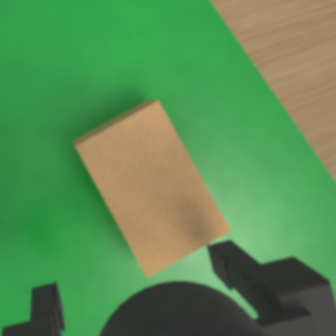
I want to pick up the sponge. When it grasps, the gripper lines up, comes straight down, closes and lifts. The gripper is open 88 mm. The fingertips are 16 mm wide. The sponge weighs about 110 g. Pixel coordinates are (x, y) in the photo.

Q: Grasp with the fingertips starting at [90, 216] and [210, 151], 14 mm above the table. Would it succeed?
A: Yes.
